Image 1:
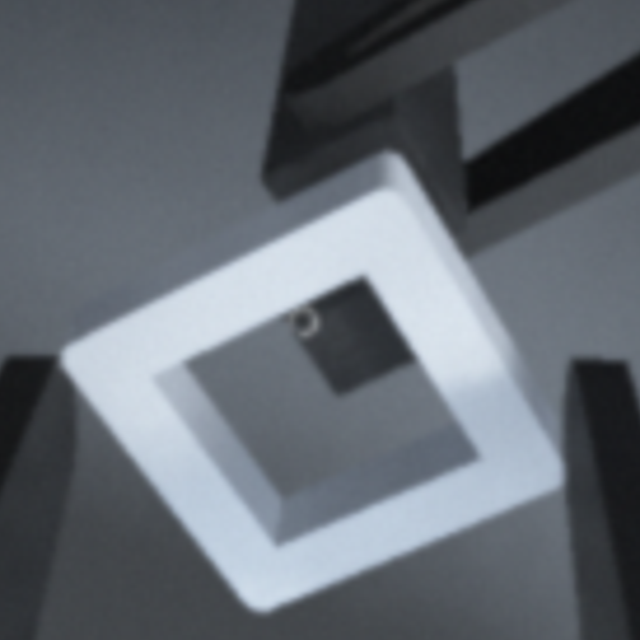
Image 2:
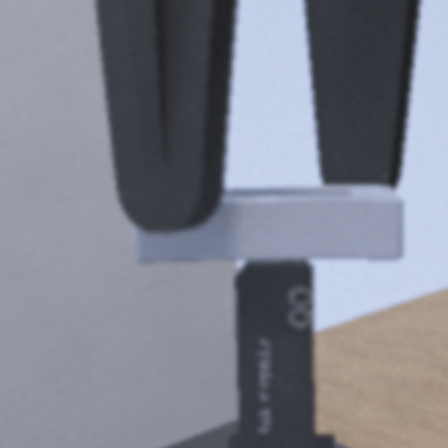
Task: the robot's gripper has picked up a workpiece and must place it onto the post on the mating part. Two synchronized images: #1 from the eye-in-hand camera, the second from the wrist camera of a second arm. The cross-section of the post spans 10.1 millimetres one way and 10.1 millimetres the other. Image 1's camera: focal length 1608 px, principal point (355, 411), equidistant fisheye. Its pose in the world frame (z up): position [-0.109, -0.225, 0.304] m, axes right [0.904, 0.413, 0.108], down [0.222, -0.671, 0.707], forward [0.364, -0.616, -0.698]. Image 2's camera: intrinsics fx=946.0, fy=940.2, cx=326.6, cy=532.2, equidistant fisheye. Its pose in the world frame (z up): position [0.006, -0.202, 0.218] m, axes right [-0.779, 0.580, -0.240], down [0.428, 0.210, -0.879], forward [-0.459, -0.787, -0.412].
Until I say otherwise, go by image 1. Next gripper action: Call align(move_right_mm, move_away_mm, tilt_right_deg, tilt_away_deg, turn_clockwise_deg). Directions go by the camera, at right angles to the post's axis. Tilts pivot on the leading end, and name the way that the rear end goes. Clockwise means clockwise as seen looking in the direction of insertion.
align(3.0, -2.3, 0, 0, 0)
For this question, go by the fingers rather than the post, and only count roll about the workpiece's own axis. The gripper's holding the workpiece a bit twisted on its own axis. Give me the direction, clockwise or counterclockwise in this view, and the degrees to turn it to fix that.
Clockwise, 29°
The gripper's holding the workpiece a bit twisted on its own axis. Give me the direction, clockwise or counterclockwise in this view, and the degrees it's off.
Counterclockwise, 29°
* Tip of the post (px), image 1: (357, 340)
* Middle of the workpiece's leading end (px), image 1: (321, 372)
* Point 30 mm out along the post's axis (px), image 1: (346, 554)
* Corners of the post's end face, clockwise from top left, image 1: (296, 325), (374, 287), (417, 355), (341, 390)
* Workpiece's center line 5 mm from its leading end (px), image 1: (319, 403)
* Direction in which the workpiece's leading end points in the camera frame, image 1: [0.03, -0.55, 0.83]
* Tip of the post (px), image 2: (275, 262)
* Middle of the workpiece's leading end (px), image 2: (274, 245)
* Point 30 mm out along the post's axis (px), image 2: (274, 37)
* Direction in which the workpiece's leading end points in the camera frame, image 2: [0.00, 0.91, 0.41]
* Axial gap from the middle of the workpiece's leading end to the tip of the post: 2.0 mm
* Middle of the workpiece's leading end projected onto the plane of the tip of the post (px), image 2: (274, 259)
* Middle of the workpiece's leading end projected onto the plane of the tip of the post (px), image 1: (322, 360)
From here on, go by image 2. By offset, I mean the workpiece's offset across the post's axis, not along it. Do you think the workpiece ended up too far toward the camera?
No
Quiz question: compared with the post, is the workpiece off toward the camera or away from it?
Away from it
